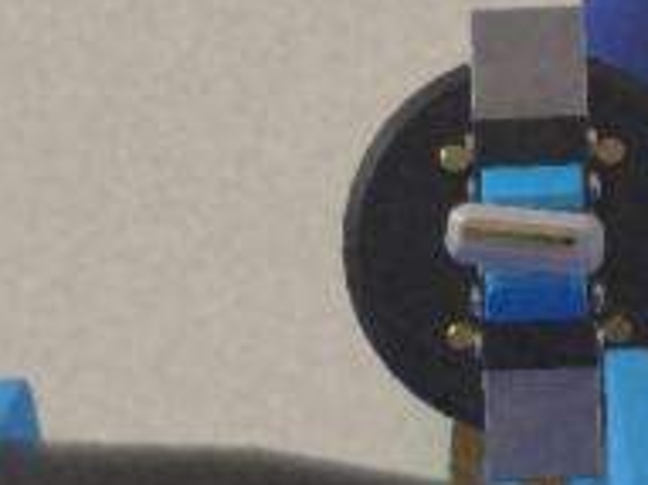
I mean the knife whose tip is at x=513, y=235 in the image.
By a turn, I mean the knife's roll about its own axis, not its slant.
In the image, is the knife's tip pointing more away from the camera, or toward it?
toward
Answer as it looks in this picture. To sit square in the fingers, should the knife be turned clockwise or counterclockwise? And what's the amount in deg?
counterclockwise, 8°
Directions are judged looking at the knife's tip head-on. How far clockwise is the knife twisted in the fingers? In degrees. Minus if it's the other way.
8
